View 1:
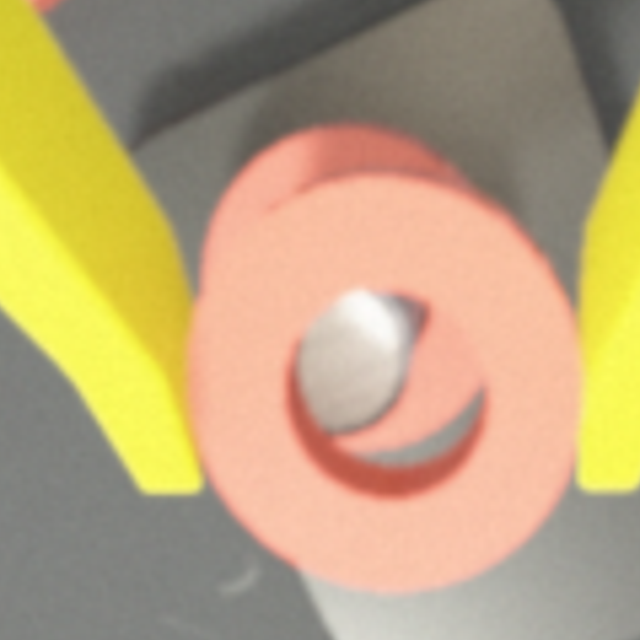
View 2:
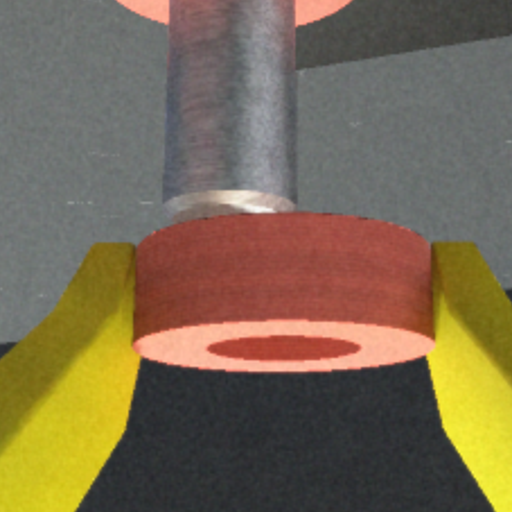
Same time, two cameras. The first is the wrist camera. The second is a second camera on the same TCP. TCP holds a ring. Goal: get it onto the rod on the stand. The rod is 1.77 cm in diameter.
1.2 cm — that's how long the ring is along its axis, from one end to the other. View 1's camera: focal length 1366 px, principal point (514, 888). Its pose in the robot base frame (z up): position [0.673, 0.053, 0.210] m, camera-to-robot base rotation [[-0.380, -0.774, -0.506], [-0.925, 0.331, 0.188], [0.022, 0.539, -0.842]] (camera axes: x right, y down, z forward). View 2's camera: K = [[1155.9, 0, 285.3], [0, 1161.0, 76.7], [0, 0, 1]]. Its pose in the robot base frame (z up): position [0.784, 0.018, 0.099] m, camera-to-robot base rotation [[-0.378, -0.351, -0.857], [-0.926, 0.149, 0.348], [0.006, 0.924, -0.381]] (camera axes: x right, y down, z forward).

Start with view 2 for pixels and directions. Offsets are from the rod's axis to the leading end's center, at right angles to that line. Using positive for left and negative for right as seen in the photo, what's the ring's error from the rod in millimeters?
-7 mm
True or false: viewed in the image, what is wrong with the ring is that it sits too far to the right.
True
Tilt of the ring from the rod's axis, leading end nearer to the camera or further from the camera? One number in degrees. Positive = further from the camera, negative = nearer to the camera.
0
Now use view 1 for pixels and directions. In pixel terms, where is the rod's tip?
(329, 357)
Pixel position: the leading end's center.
(393, 370)
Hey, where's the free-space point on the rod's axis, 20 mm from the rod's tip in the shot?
(309, 402)
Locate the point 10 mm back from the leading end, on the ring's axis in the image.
(388, 393)
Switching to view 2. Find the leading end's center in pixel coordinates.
(283, 251)
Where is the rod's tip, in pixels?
(229, 220)
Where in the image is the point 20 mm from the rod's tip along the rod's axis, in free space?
(227, 378)
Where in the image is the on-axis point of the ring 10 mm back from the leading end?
(283, 329)
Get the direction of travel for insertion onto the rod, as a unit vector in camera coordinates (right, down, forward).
[-0.01, -0.92, 0.38]
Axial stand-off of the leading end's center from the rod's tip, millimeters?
4 mm
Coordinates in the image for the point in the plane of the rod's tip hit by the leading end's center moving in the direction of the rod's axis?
(283, 221)
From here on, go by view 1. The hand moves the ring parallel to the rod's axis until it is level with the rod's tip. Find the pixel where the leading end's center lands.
(395, 362)
